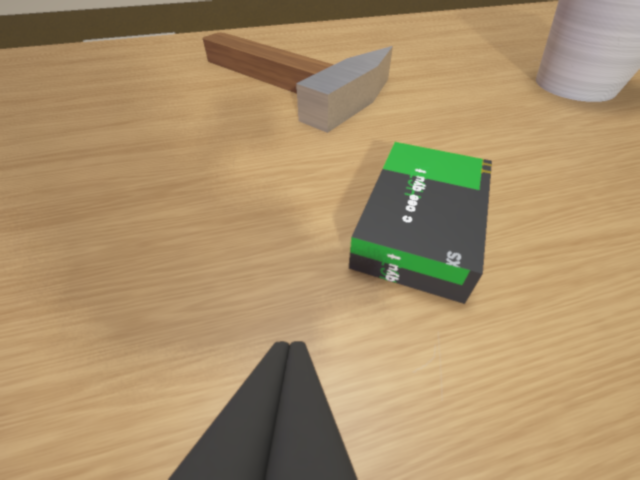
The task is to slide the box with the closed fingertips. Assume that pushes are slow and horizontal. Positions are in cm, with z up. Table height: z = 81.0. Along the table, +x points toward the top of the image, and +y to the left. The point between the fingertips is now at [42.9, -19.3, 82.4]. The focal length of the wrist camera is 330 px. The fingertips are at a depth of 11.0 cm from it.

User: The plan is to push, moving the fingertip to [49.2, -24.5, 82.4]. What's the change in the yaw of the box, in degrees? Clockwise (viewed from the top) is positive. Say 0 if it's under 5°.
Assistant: 0

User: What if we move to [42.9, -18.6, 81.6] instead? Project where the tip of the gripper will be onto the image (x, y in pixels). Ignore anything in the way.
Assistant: [272, 361]

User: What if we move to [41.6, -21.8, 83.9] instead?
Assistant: [375, 376]

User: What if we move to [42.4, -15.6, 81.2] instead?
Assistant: [186, 382]

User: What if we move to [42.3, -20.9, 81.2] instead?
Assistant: [339, 383]

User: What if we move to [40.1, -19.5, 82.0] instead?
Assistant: [293, 453]

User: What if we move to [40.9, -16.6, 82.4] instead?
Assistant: [194, 421]
